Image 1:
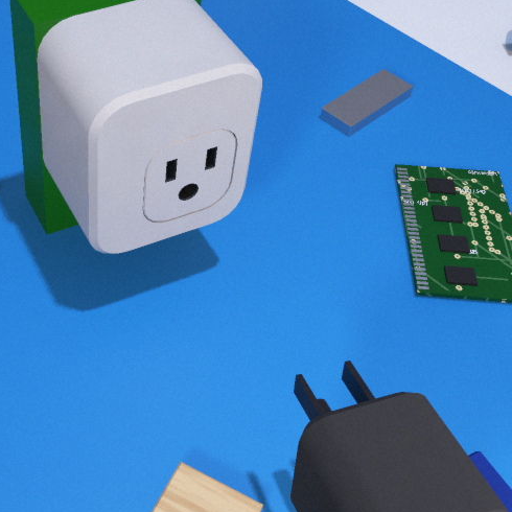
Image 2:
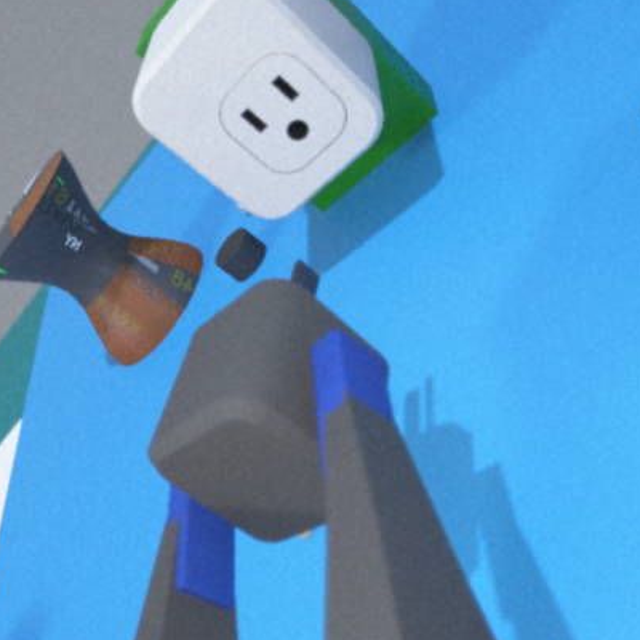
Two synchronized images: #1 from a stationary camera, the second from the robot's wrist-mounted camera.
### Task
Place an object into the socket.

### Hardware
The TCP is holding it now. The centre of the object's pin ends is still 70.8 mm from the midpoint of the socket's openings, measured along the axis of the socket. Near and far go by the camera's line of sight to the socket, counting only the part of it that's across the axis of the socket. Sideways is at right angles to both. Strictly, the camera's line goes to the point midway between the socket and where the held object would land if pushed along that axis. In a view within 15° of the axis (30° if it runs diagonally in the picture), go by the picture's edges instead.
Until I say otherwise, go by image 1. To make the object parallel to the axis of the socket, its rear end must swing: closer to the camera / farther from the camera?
Farther
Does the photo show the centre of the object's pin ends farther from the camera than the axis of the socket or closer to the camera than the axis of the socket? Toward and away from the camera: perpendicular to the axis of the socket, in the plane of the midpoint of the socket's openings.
Farther
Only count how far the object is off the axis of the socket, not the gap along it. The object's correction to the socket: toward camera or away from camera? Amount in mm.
Toward camera, 7 mm.
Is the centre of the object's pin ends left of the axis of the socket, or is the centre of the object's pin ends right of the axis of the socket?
Left
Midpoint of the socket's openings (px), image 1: (189, 177)
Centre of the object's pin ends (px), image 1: (318, 388)
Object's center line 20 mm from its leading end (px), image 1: (359, 454)
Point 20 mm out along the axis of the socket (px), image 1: (223, 224)
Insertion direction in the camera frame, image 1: [-0.40, -0.67, 0.63]
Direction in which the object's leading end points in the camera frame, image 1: [-0.28, -0.61, 0.74]
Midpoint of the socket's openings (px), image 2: (282, 116)
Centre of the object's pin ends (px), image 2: (304, 297)
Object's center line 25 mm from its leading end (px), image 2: (283, 378)
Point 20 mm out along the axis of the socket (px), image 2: (281, 153)
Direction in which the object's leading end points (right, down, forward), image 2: [0.23, -0.72, 0.66]
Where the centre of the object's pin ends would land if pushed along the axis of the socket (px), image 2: (303, 138)
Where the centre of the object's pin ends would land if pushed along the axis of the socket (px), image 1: (185, 199)
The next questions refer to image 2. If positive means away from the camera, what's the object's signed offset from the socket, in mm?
+7 mm
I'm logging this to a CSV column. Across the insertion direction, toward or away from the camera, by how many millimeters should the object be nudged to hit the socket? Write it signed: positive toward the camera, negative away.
7
